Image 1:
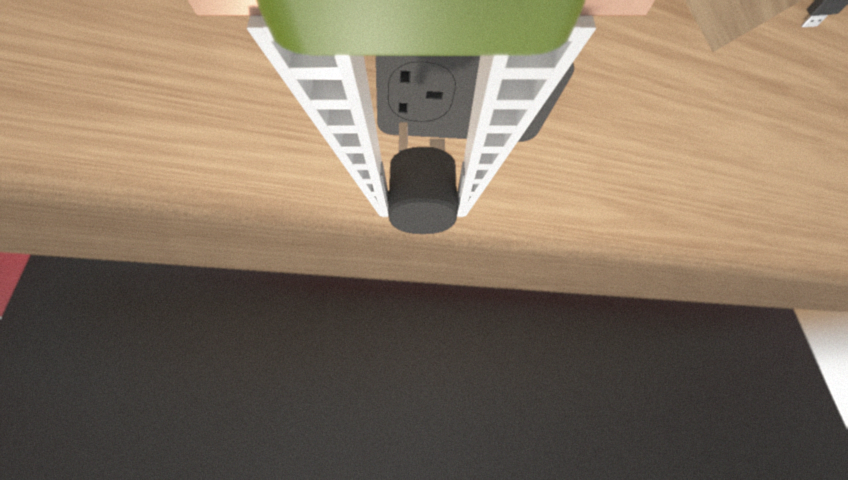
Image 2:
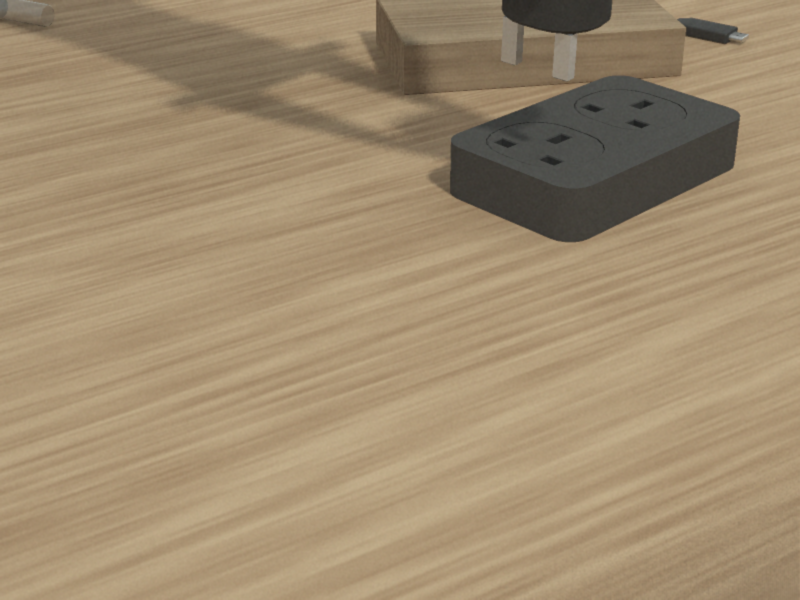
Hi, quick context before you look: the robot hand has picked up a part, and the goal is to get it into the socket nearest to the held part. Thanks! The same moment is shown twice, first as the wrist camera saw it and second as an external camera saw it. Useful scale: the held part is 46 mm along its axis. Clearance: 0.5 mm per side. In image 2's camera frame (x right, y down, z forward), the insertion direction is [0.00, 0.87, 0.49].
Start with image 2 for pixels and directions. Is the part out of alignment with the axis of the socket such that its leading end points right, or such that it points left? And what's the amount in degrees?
left, 1 degree
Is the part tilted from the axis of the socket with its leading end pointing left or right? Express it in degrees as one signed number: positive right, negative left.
-1
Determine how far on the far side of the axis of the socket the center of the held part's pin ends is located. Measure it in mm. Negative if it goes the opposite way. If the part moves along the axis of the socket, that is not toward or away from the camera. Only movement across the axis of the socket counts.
-0.3
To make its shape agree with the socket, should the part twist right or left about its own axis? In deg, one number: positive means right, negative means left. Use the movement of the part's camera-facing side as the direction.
-6
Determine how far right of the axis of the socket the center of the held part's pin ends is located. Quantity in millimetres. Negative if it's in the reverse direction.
1.2
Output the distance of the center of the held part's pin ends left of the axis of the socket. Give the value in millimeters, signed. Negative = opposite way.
-1.2
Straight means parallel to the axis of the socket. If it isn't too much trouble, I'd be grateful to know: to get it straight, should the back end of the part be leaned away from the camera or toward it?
Away
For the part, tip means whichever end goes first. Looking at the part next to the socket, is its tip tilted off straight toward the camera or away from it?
Its tip is tilted off away from the camera.
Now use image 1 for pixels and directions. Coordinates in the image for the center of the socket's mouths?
[421, 94]
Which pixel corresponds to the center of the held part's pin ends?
[422, 140]
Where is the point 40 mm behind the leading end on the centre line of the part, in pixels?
[422, 208]
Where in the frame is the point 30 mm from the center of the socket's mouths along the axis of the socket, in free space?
[422, 137]
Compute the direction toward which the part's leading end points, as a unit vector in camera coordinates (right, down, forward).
[0.00, -0.93, 0.38]
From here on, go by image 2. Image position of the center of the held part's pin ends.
[552, 62]
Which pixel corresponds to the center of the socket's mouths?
[545, 144]
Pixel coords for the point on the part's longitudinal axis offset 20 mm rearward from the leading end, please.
[556, 8]
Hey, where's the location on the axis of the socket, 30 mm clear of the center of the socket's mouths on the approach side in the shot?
[549, 65]
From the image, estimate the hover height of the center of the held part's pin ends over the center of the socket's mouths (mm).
31.1 mm
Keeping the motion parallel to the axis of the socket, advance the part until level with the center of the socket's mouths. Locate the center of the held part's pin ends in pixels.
[548, 144]
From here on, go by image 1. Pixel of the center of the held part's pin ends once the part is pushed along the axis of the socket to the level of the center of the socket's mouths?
[421, 96]
